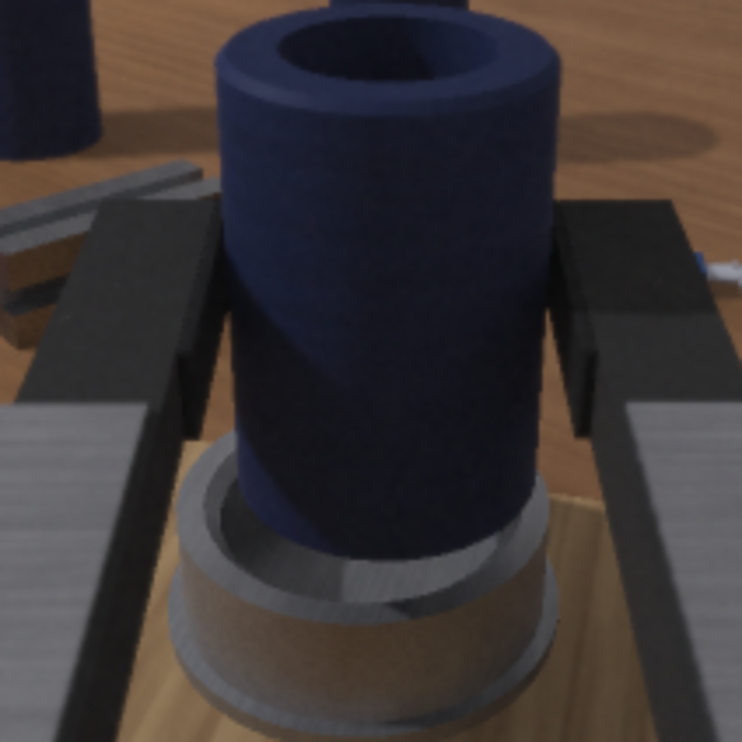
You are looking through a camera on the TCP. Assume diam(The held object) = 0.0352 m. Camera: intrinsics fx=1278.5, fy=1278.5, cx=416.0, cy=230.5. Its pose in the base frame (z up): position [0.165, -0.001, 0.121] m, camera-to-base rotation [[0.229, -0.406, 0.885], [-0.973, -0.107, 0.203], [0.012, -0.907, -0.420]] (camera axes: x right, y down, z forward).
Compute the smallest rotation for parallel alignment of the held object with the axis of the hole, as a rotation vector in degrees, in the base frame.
[0, 0, 0]
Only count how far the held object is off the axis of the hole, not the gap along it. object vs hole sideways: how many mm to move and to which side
3 mm, left
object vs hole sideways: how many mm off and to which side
3 mm, right
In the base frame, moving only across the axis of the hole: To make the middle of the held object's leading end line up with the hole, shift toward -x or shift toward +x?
+x
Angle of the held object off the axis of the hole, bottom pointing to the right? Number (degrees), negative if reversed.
0
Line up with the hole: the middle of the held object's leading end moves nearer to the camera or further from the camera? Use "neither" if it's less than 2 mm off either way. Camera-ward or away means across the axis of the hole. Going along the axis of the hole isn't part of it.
Further
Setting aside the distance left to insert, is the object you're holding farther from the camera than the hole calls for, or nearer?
Nearer
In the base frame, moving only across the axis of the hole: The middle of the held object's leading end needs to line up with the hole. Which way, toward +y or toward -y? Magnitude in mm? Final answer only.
4 mm +y
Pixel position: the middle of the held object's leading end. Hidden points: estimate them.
(387, 463)
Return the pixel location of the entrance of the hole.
(363, 495)
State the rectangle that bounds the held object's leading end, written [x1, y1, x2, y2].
[238, 384, 536, 561]
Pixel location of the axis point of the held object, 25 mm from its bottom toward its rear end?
(388, 275)
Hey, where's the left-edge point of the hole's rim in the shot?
(220, 496)
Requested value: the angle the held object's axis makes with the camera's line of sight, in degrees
55
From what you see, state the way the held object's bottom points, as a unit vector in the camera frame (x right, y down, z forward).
[-0.01, 0.90, 0.43]
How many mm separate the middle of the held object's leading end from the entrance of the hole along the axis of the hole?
9 mm
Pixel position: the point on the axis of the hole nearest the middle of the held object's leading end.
(363, 433)
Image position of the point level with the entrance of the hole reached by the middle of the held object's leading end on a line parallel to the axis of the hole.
(387, 526)
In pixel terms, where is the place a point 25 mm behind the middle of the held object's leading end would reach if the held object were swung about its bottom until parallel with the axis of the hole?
(388, 275)
